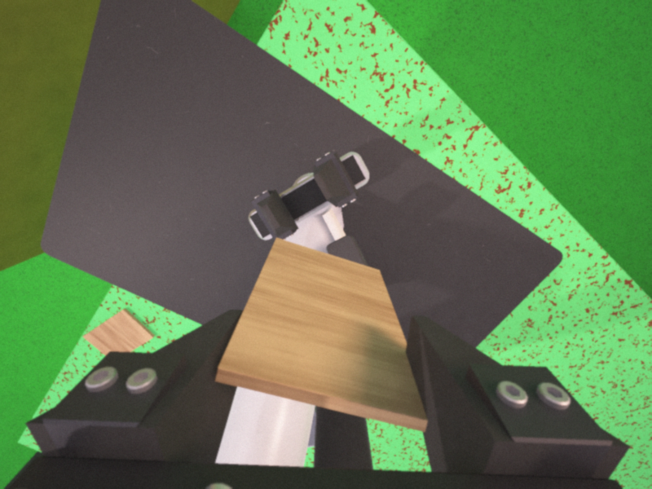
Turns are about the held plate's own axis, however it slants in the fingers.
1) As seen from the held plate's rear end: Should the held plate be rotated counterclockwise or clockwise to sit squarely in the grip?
Counterclockwise
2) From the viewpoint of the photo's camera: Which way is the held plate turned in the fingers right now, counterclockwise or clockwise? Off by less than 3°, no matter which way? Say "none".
Clockwise
